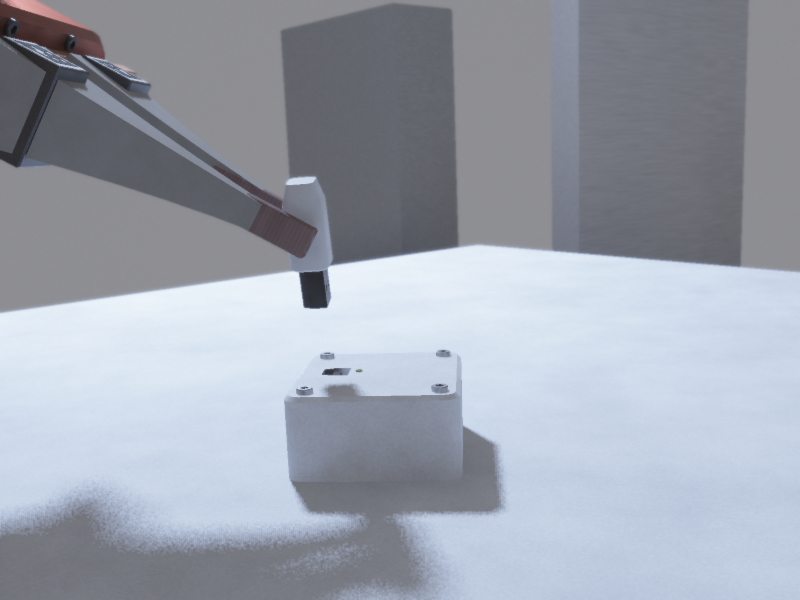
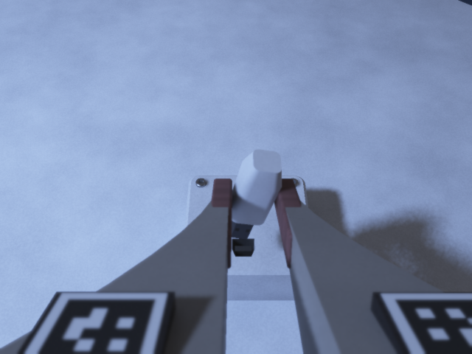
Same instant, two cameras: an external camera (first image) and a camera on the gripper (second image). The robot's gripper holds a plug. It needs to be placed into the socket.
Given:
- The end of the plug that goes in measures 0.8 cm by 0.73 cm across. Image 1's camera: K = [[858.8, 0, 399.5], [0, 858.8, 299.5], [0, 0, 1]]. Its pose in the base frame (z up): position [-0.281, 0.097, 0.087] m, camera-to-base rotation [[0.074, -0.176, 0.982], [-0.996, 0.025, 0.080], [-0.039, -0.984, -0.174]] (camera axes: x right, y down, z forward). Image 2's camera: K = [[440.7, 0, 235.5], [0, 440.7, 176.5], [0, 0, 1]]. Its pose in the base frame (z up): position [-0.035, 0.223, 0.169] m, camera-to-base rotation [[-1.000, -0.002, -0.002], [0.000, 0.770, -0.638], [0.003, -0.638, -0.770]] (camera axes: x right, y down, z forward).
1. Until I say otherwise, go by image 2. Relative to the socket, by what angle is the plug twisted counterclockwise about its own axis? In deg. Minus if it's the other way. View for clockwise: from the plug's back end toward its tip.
0.0
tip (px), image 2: (238, 229)

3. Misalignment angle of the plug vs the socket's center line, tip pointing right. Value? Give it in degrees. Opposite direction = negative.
-11.7

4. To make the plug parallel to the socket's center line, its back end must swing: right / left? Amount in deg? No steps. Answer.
11.7 deg left
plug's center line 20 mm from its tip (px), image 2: (252, 195)
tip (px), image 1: (317, 304)
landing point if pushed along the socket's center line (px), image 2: (238, 258)
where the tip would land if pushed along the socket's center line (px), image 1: (321, 370)
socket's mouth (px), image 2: (243, 247)
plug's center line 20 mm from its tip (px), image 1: (308, 239)
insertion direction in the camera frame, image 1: [0.04, 0.98, 0.17]
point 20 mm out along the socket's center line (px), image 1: (332, 304)

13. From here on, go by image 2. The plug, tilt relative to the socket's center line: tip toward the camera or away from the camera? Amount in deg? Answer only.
1.7 deg away
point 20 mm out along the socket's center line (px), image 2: (244, 217)
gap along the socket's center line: 20.0 mm
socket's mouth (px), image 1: (336, 371)

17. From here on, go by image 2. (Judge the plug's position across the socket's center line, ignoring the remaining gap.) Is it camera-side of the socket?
Yes.

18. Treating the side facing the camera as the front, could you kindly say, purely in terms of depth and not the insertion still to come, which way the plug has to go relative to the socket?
Toward the back
